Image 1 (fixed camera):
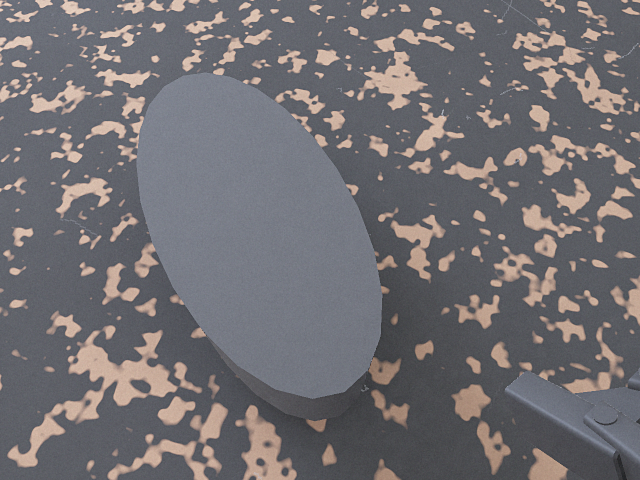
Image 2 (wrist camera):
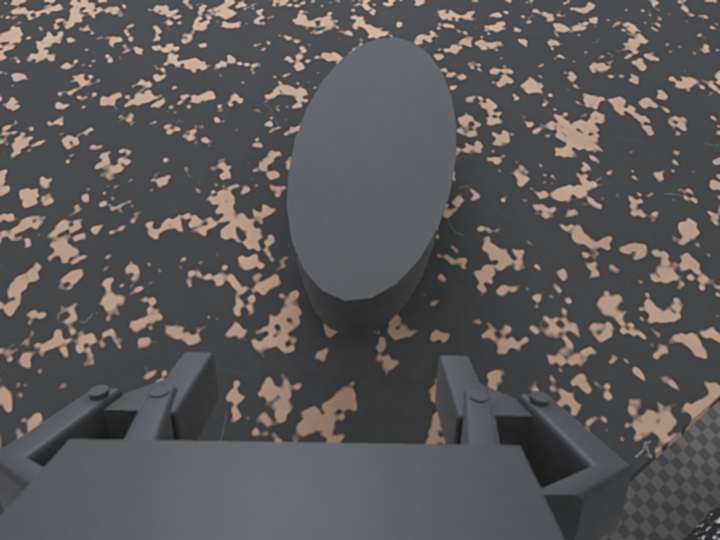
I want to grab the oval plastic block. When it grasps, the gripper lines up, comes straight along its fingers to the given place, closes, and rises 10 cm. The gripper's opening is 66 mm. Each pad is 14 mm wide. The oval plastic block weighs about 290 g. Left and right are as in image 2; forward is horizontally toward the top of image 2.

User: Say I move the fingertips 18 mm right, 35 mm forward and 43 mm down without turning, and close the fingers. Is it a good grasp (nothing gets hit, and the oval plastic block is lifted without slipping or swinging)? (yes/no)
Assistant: no
